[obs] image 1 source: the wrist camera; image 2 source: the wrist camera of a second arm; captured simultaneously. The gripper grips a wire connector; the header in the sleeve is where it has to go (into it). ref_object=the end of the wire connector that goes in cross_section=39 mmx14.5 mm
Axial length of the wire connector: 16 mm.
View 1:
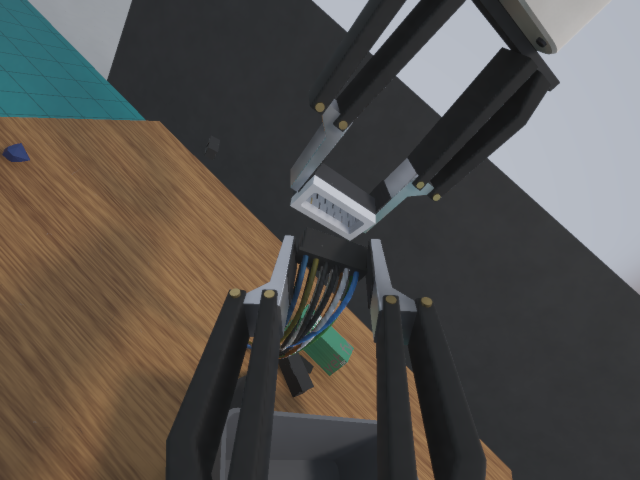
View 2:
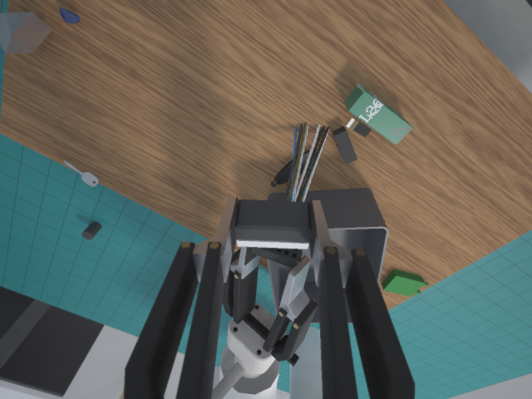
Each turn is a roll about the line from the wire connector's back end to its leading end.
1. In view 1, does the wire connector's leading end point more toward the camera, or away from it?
away
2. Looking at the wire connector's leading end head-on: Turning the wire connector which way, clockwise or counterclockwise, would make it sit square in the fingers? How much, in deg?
clockwise, 19 degrees
